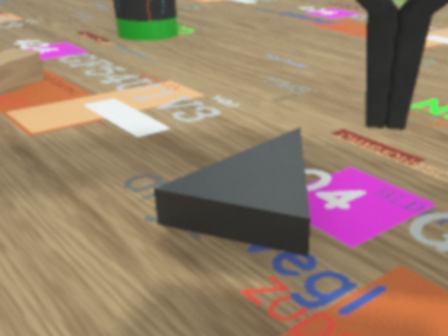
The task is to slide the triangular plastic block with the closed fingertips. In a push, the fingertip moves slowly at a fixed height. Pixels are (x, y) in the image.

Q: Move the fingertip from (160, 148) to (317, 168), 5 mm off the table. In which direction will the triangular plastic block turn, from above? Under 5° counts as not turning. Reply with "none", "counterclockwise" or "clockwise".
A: clockwise
